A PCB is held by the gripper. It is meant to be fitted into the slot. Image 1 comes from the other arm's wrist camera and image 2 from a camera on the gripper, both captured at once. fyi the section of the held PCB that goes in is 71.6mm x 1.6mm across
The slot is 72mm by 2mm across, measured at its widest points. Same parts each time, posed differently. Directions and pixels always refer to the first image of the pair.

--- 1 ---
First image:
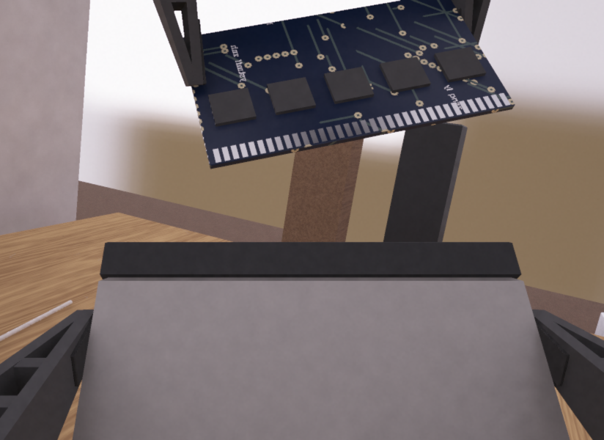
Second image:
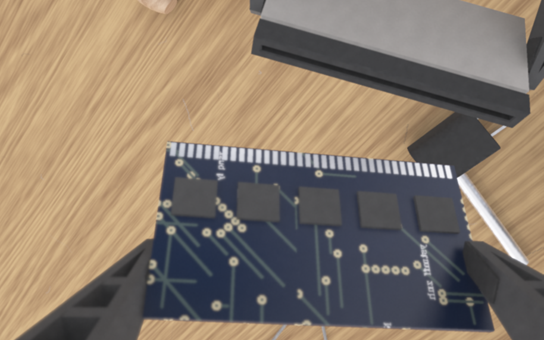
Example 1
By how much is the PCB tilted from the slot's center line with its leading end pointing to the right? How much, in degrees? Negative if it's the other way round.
12

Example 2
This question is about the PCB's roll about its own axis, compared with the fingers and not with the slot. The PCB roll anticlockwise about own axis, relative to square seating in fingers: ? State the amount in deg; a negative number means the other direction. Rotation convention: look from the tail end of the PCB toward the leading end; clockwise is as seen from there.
-9

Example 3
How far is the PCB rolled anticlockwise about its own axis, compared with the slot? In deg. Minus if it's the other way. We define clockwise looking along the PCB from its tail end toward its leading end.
-1

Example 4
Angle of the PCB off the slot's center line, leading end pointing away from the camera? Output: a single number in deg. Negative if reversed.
5
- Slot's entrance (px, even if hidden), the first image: (306, 250)
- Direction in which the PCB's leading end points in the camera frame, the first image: [0.23, 0.86, -0.46]

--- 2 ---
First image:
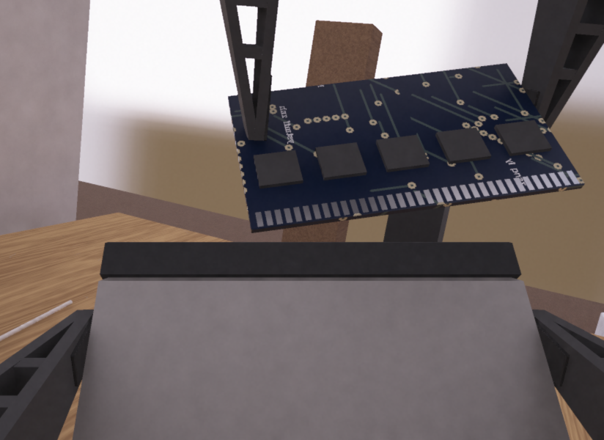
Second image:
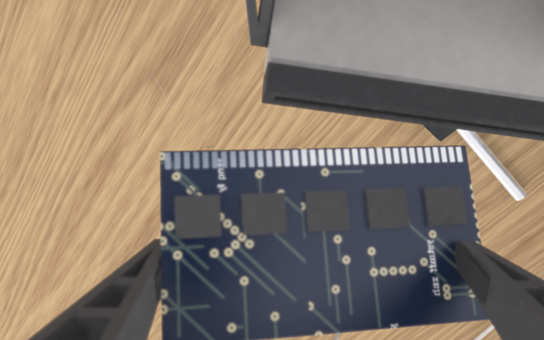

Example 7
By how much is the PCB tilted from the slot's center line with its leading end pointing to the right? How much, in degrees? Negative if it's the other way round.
9

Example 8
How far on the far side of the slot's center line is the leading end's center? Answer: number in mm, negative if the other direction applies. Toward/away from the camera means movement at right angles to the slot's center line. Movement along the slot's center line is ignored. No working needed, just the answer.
7.0

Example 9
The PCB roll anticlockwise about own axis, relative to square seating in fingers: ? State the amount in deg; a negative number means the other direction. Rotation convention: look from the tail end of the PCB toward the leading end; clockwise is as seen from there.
-9

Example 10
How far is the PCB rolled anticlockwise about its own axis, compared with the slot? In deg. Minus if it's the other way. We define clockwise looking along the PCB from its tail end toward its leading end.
-1

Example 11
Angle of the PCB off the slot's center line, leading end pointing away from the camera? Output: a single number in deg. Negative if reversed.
-1
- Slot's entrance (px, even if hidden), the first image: (306, 250)
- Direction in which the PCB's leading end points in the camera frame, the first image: [0.15, 0.82, -0.56]
